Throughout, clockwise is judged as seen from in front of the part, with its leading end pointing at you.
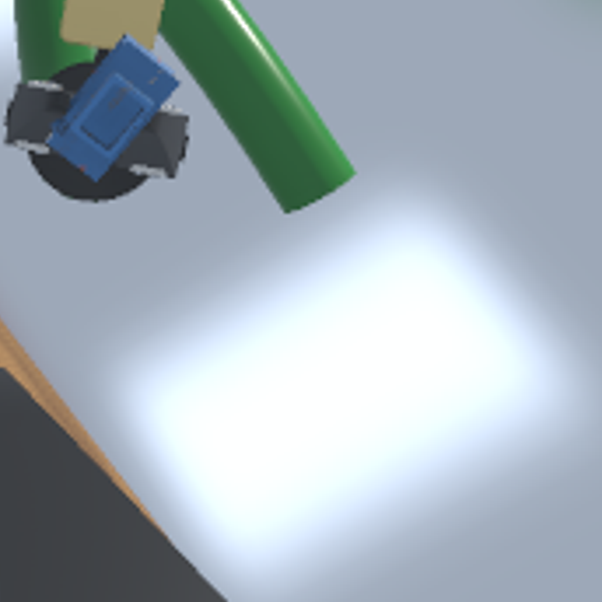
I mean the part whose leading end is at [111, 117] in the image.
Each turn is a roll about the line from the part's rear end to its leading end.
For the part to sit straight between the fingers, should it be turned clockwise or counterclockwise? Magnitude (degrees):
27° counterclockwise
